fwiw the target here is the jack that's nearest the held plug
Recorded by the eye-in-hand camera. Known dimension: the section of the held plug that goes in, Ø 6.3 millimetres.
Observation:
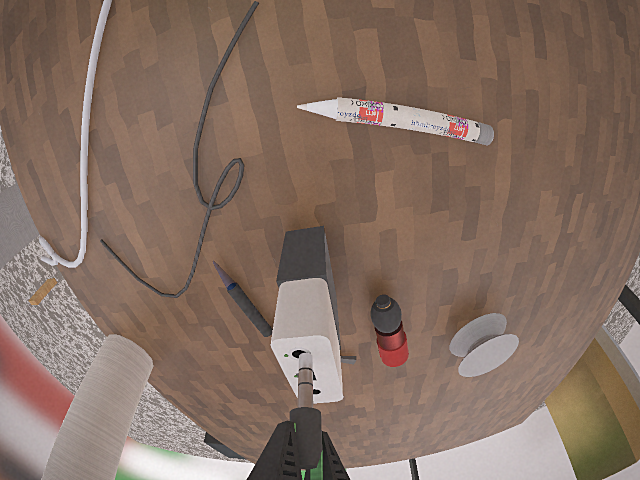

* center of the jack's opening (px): [299, 354]
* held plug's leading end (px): [305, 355]
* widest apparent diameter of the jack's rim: 15 px
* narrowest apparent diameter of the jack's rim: 8 px
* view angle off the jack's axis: 55 deg
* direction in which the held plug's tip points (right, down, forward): [-0.03, -0.50, 0.87]

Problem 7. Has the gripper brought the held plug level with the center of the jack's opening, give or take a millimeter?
yes
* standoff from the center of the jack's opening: 0.2 mm
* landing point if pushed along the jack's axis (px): [305, 354]
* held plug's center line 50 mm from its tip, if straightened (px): [303, 460]

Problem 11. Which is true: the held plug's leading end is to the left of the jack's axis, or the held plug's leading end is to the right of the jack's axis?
right

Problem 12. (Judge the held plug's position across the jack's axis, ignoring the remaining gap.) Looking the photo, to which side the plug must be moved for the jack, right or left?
Left

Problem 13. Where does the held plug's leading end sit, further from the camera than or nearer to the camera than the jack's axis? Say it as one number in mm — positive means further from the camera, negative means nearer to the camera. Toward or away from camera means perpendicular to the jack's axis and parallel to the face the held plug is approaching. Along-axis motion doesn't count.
0.2

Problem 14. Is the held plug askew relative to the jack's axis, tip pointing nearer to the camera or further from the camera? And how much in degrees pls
further, 1 deg
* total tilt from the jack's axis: 1 deg
